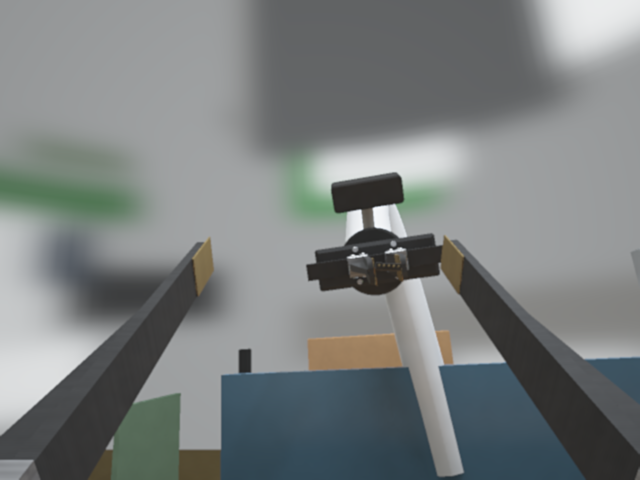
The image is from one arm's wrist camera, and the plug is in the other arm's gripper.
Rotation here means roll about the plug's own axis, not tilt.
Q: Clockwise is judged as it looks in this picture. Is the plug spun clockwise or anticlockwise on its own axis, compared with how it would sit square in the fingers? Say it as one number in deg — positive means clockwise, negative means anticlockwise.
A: 11
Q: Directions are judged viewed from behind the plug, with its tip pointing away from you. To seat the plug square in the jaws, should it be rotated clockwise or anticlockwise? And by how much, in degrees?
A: 11° clockwise
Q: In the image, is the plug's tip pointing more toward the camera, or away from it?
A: Toward
